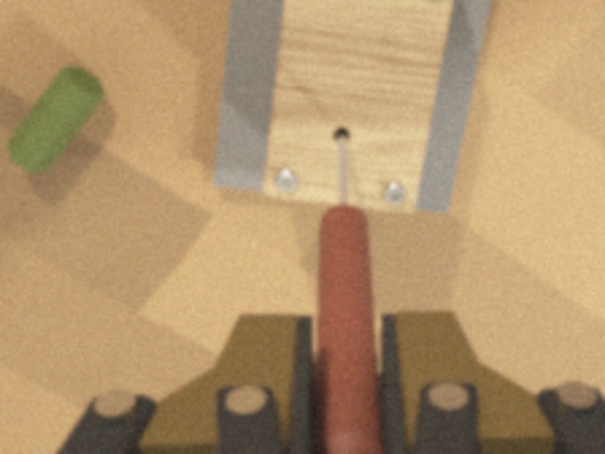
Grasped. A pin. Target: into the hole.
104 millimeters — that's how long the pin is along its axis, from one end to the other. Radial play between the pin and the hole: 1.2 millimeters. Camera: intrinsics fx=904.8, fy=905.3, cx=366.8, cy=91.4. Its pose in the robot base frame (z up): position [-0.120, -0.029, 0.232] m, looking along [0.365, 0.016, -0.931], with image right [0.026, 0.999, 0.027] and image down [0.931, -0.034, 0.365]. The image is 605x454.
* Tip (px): [342, 136]
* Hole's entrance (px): [341, 136]
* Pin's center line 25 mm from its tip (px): [343, 185]
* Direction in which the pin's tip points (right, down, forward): [-0.03, -0.37, 0.93]
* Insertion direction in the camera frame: [-0.03, -0.36, 0.93]
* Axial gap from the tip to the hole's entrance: 2.3 mm
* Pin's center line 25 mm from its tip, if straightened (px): [342, 185]
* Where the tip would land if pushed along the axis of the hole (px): [342, 132]
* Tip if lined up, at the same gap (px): [341, 140]
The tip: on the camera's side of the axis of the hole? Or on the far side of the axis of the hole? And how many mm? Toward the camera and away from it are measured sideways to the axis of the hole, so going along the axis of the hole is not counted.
1.0 mm to the camera's side
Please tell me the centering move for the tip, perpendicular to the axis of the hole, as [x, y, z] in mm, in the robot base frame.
[1.0, -0.2, 0.0]
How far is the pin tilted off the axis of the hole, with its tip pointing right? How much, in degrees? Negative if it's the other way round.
0
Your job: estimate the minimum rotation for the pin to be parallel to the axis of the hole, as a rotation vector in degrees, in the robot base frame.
[0, 0, 0]
